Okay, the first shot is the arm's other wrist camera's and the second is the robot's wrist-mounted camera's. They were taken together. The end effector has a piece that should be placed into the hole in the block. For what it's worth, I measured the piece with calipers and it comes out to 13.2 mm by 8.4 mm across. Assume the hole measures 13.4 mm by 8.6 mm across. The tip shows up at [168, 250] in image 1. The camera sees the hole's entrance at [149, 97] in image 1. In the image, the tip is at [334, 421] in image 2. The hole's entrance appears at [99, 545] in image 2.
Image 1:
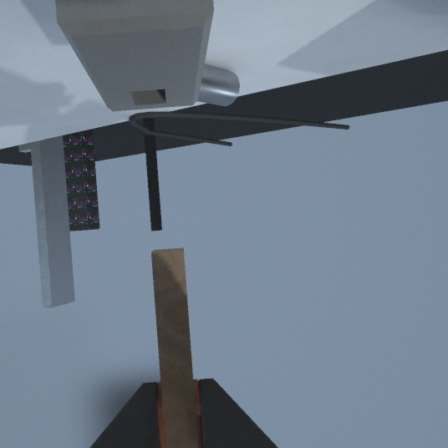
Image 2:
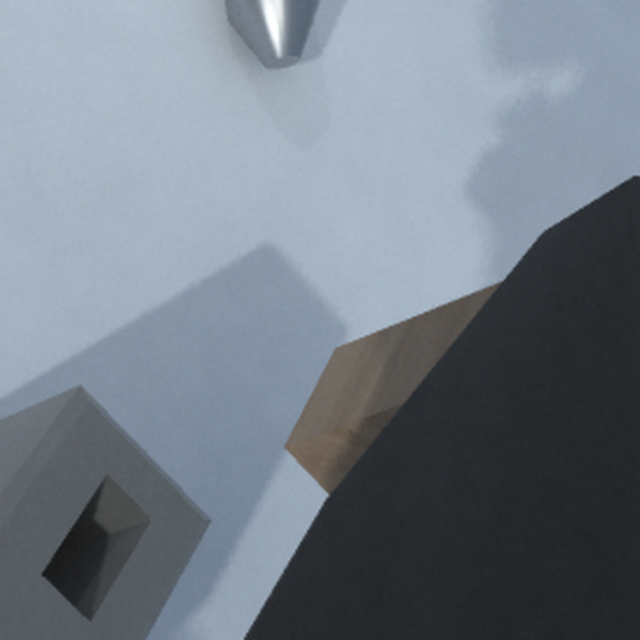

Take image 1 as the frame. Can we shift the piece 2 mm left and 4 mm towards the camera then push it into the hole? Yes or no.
Yes. It's already straight, so go ahead.
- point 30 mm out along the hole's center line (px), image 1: [157, 212]
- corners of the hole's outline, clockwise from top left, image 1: [130, 91], [165, 89], [166, 103], [135, 105]
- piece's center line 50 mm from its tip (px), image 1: [181, 432]
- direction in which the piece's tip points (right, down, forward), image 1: [-0.07, -1.00, -0.01]
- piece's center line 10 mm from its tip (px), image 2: [398, 397]
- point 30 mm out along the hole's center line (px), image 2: [265, 487]
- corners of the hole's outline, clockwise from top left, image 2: [107, 473], [152, 519], [90, 622], [40, 574]
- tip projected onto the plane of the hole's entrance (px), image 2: [107, 504]
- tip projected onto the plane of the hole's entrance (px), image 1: [157, 101]
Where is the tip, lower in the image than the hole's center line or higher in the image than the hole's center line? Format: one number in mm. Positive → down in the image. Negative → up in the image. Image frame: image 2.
-4
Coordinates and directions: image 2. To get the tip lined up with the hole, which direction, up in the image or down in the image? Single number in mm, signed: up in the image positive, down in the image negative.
-4
